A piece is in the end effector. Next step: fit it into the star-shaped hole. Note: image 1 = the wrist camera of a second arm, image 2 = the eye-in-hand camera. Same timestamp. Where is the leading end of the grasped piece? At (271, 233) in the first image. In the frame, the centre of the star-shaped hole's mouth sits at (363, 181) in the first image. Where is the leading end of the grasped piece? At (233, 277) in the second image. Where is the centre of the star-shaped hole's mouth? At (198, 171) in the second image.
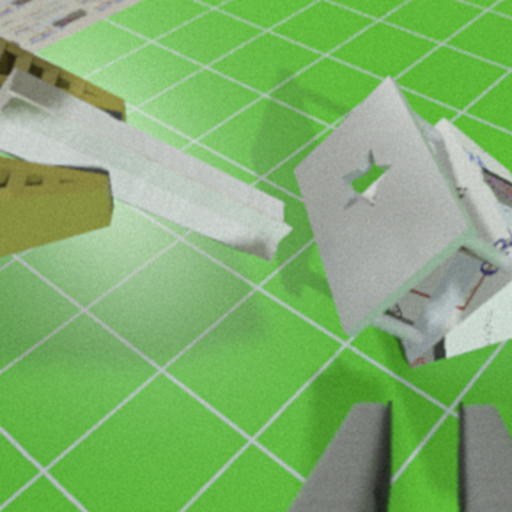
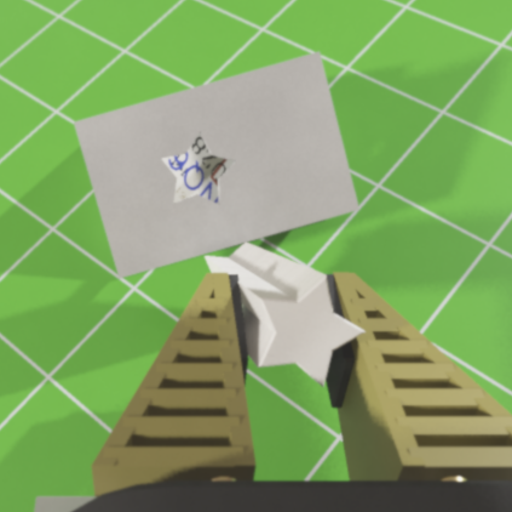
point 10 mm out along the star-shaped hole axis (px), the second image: (201, 170)
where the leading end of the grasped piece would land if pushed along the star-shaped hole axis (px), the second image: (229, 273)
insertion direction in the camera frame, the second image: [-0.03, -0.11, 0.99]
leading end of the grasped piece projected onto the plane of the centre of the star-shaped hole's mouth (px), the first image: (297, 246)
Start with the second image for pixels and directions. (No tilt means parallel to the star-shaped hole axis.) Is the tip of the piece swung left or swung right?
It's swung left.
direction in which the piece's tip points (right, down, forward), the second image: [-0.05, -0.11, 0.99]
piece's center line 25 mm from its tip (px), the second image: (248, 288)
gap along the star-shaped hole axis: 11.1 mm
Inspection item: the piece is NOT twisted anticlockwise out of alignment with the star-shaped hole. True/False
True
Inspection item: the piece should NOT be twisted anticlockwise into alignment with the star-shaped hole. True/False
False
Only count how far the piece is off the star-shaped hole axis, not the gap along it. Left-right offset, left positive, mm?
-9.9 mm
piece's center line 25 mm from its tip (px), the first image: (207, 204)
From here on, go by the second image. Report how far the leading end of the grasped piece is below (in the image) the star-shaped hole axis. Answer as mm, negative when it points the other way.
31.5
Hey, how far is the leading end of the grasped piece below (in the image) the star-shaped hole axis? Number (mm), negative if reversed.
31.5
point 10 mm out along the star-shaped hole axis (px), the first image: (342, 167)
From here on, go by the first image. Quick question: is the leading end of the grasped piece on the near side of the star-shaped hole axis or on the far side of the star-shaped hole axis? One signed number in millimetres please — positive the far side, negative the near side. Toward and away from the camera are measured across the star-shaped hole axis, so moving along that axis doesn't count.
14.6
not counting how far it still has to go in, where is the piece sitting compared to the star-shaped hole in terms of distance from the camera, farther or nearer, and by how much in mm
farther, 14.6 mm
